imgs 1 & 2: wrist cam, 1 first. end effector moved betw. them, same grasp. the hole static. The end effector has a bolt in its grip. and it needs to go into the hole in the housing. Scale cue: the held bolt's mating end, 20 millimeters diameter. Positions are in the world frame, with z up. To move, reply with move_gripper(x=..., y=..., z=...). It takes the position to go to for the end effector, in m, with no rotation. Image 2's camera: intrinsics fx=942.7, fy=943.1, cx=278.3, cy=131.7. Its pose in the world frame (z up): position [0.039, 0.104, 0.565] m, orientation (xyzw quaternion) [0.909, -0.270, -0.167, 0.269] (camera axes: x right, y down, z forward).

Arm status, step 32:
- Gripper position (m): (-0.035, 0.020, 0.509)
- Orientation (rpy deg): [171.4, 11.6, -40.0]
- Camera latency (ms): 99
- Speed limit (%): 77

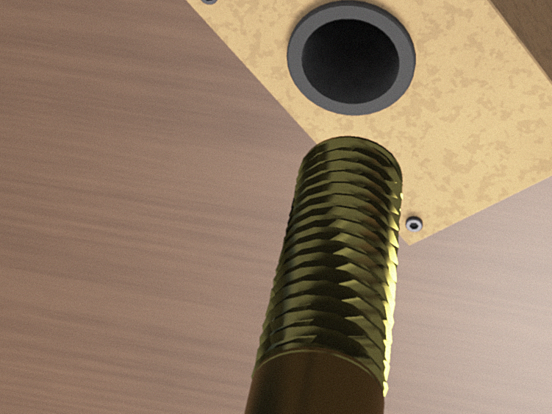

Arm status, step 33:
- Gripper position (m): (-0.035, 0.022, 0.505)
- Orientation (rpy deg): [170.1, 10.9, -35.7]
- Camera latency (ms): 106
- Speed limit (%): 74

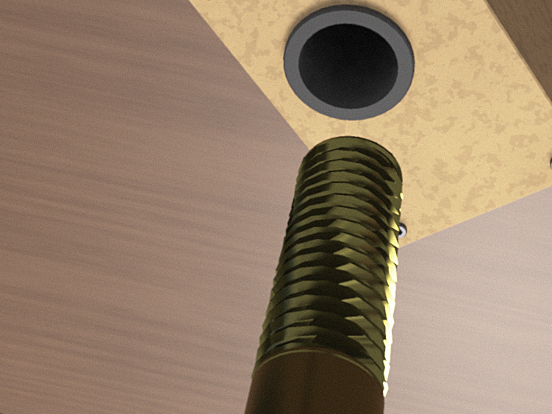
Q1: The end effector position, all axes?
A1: (-0.035, 0.022, 0.505)

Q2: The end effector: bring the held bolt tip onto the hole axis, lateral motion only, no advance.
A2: move_gripper(x=-0.036, y=0.028, z=0.505)

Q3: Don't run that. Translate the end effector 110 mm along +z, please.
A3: move_gripper(x=-0.035, y=0.022, z=0.615)
